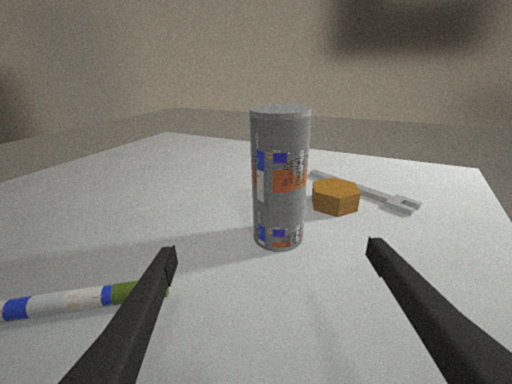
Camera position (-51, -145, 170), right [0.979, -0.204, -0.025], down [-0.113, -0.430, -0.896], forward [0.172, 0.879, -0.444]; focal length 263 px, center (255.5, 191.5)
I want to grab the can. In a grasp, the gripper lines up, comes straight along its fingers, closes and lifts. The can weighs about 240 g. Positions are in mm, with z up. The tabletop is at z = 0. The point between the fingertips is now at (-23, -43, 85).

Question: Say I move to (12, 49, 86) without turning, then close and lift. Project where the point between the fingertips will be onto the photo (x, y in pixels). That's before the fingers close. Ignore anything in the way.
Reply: (284, 174)

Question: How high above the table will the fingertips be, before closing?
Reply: 86 mm

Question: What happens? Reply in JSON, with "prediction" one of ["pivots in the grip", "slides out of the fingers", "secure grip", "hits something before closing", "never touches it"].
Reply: {"prediction": "never touches it"}

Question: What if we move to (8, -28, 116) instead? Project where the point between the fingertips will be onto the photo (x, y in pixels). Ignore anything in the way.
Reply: (323, 174)

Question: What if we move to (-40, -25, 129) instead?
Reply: (230, 157)

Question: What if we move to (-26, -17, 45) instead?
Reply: (258, 274)

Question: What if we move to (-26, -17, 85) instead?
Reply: (257, 222)
